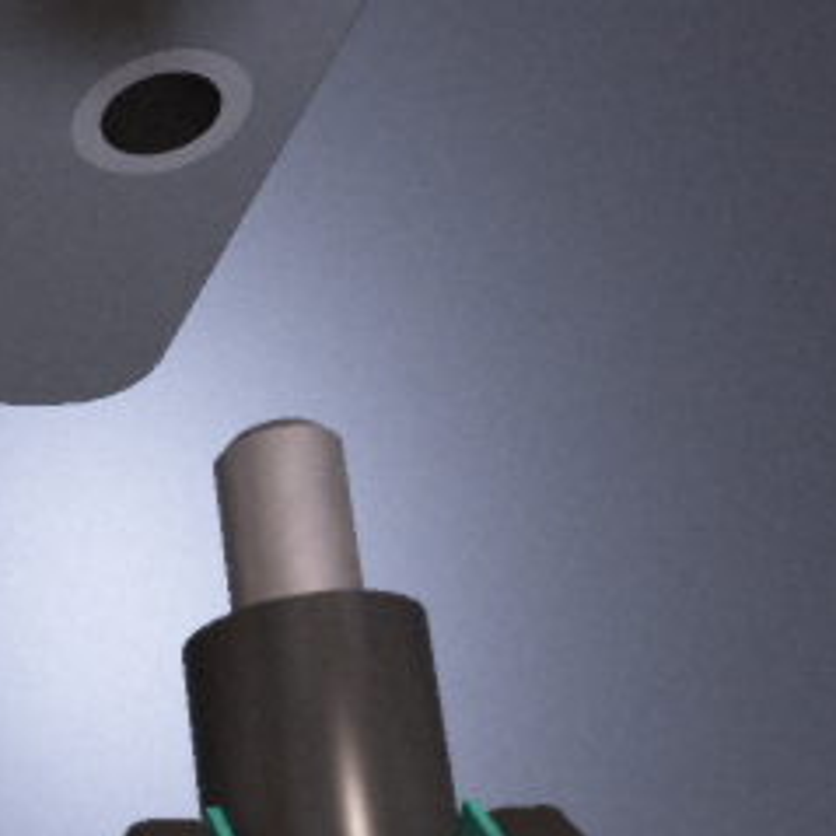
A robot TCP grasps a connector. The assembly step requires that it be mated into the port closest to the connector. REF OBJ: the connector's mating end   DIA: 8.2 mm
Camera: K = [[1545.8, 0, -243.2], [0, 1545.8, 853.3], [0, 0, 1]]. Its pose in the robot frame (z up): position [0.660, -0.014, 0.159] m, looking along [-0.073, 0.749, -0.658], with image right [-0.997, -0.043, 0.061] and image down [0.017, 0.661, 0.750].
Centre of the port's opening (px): (160,114)
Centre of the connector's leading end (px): (274,440)
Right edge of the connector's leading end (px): (320,431)
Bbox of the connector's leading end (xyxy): [230, 418, 320, 461]
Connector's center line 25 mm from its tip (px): (323,800)
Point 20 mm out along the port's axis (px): (189,364)
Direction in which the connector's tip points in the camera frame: [-0.04, -0.97, 0.24]
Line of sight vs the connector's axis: 63.4°
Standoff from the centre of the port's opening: 26.3 mm
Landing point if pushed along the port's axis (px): (231,105)

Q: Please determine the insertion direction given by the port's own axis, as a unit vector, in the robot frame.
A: [0.00, -0.45, -0.89]

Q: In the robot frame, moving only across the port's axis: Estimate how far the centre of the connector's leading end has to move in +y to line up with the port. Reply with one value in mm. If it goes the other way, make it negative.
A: +0.9

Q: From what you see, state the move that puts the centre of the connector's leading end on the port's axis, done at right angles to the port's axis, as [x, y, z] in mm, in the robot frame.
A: [4.8, 0.9, -0.5]

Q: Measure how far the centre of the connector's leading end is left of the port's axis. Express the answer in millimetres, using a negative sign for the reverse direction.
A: -4.8

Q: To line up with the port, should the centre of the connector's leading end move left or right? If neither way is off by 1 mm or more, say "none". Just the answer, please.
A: Left

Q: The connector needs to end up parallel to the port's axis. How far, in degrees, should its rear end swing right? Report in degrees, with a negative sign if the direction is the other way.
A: -0.2

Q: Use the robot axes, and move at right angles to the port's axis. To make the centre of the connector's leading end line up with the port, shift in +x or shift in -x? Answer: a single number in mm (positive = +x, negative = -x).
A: +4.8
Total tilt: 0.5°
